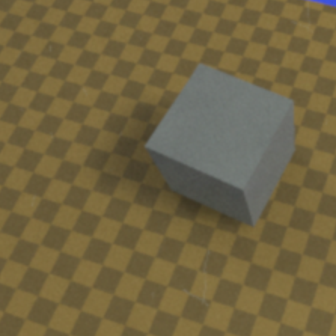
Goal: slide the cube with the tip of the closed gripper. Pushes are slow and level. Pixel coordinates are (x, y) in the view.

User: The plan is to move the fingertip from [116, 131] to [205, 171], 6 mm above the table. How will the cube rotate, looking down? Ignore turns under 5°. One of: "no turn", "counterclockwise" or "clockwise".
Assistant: counterclockwise
